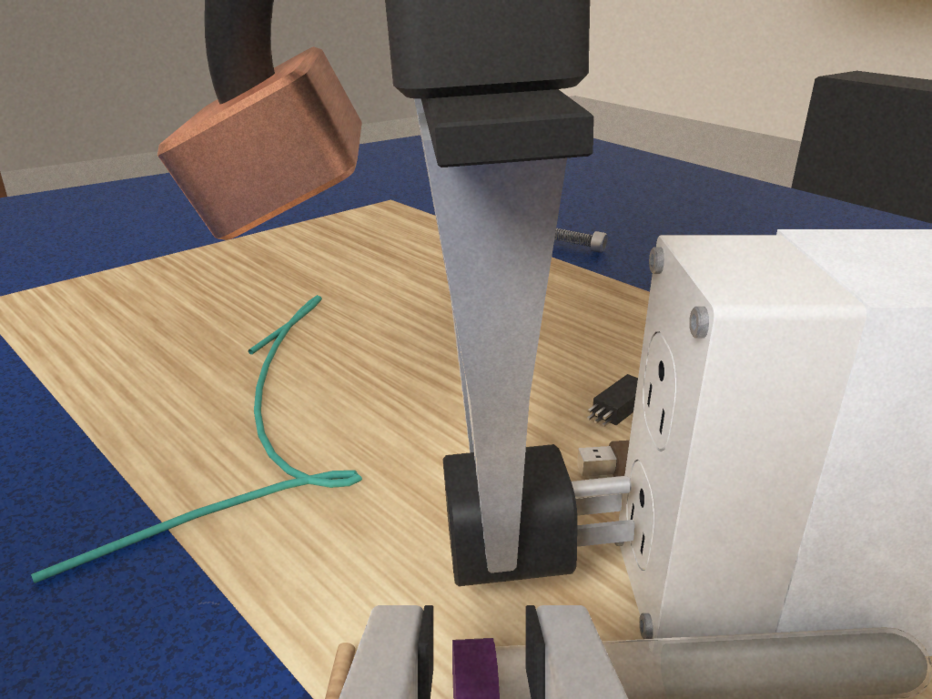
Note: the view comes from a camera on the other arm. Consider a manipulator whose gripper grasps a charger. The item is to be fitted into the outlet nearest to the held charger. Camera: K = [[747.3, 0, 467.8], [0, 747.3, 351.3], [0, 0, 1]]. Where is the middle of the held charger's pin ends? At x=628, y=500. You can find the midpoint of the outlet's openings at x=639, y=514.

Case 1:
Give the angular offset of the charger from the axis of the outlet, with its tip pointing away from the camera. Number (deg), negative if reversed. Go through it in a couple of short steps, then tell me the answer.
If it were straight, the charger would be seen about 76° from end-on
It's seen about 76° from end-on
Its tail end leans 76 - 76 = 0°
Answer: 0
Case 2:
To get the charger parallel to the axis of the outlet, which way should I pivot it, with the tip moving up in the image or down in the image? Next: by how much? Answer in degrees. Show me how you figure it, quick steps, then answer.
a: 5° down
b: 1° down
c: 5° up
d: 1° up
Tip at x=628, y=500
50 mm back along its center line: x=451, y=519
If it were straight, that would be at x=450, y=502
The difference has a component of 16.7 px down in the image
At about 3.67 px/mm, that's 16.7 / 3.67 = 4.6 mm
Its tail end leans asin(4.6 / 50) = 5° that way, so its tip points up in the image
Answer: a
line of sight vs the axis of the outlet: 76°
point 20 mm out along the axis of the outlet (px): x=568, y=515
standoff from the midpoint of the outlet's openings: 3.0 mm
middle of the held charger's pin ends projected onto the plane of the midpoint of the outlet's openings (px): x=638, y=500
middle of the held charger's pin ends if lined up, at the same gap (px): x=628, y=514
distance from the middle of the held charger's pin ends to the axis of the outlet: 3.8 mm
